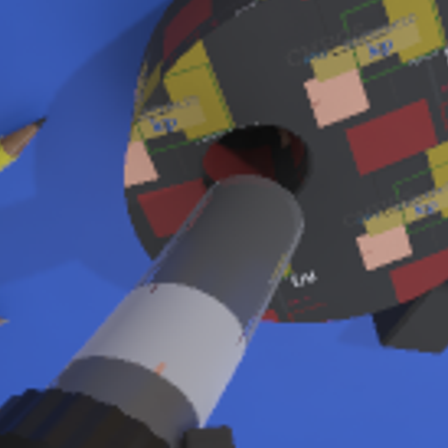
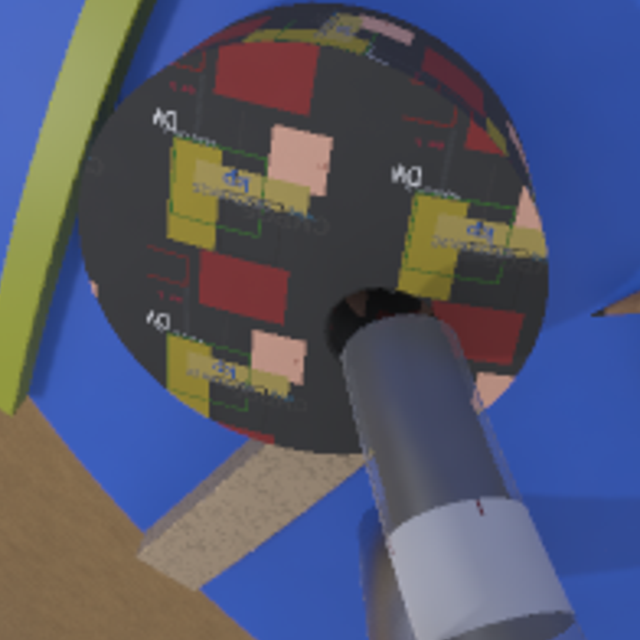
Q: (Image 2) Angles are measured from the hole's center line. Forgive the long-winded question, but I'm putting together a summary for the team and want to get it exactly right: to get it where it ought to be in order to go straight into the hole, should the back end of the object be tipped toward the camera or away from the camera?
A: Toward
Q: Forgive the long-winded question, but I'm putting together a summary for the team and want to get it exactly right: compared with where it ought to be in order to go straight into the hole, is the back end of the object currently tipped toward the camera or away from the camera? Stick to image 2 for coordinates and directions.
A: Away
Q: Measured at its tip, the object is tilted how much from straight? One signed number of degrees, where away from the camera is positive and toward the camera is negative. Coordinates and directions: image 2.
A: -12°
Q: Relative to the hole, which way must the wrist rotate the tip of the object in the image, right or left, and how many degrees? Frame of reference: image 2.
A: Right, 17 degrees
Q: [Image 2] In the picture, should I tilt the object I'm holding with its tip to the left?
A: No
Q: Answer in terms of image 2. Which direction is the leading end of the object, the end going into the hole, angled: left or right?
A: left
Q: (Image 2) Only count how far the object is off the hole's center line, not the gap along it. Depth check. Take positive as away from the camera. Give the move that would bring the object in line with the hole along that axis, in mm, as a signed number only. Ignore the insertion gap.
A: +5.7
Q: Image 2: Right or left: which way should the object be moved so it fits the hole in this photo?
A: left
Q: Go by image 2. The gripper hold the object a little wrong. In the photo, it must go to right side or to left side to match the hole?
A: Left side
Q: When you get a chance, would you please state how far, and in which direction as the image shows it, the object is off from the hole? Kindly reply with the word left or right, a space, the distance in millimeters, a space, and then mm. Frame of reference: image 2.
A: right 3.7 mm
